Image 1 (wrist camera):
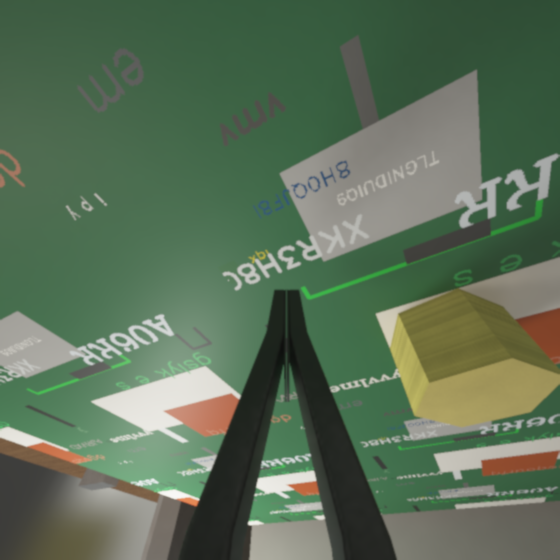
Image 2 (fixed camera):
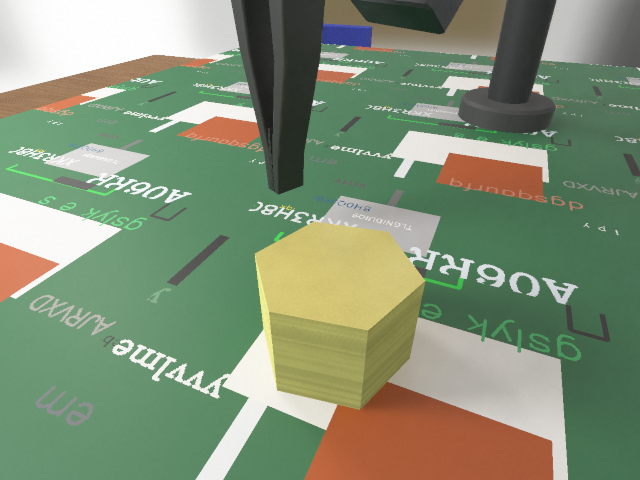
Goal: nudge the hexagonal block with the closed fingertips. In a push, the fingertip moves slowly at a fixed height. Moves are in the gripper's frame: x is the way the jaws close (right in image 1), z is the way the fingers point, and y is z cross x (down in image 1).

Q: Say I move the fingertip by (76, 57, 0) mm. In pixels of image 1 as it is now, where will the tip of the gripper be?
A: (422, 378)

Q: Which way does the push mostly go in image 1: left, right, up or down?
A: right

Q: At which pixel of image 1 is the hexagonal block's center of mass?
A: (460, 359)

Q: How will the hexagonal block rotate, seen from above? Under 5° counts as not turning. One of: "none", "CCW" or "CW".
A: CCW

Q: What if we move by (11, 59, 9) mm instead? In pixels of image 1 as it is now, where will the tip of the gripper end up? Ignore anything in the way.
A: (306, 365)

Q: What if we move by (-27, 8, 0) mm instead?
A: (227, 317)
